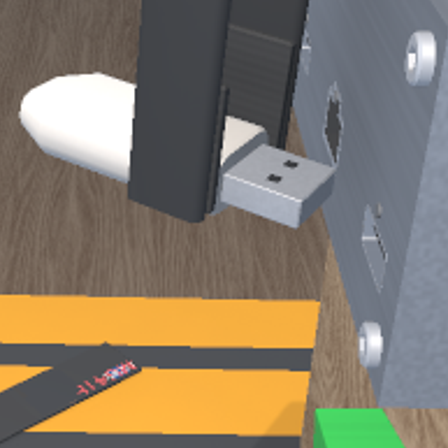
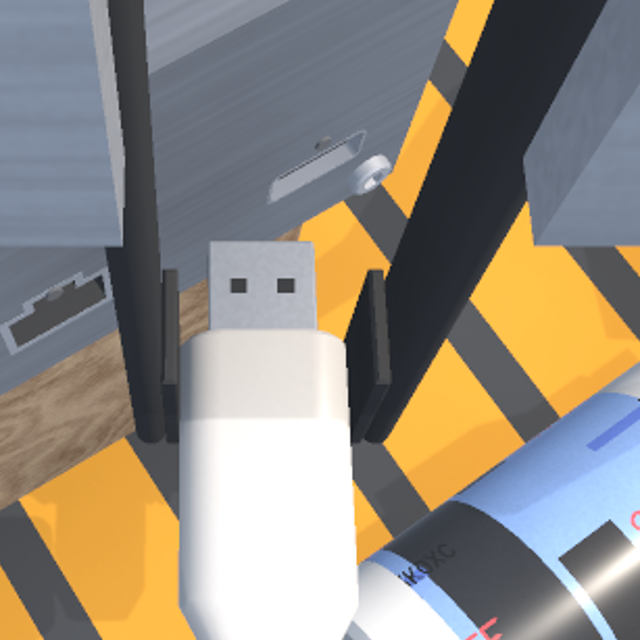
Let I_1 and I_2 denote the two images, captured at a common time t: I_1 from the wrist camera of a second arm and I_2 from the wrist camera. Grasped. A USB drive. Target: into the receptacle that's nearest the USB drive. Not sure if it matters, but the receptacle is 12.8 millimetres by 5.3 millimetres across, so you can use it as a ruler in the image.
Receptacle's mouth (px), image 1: (373, 247)
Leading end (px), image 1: (317, 198)
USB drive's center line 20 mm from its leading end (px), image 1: (192, 154)
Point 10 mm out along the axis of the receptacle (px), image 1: (296, 245)
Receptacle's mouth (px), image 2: (316, 167)
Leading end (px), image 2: (260, 249)
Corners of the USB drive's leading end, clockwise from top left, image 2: (208, 240), (314, 240), (310, 259), (207, 259)
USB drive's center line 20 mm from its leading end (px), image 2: (263, 413)
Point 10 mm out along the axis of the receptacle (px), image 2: (364, 232)
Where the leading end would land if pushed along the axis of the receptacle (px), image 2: (233, 212)
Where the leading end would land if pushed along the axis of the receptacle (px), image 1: (358, 199)

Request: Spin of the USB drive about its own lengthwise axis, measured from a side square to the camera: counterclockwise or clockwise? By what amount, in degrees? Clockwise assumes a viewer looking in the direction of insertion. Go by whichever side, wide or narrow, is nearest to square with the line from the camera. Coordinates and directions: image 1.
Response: 30.0 degrees clockwise

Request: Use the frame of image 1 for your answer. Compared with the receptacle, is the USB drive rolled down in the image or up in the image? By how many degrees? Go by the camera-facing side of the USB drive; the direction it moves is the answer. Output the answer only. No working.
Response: 0.0 degrees

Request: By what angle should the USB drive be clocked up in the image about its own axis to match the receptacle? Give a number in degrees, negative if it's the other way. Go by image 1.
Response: 0.0

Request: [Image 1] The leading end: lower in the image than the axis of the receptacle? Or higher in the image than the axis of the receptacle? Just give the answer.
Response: Higher

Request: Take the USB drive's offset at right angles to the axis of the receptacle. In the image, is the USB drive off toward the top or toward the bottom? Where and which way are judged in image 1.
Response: Top

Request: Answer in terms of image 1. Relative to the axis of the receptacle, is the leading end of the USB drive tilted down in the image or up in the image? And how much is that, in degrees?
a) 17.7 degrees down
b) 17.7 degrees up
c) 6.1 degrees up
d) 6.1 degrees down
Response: a

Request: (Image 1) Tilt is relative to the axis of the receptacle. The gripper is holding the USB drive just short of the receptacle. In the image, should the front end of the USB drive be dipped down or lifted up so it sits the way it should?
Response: up

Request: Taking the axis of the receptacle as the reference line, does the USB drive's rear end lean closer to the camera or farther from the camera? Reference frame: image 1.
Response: Farther

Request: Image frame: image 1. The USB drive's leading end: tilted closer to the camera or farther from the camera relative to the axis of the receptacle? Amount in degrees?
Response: 27.3 degrees closer

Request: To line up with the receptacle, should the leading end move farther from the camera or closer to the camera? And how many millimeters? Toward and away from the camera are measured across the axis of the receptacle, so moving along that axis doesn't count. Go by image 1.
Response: 10 mm closer

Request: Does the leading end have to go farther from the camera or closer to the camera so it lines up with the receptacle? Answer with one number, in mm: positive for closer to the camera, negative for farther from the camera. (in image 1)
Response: +10
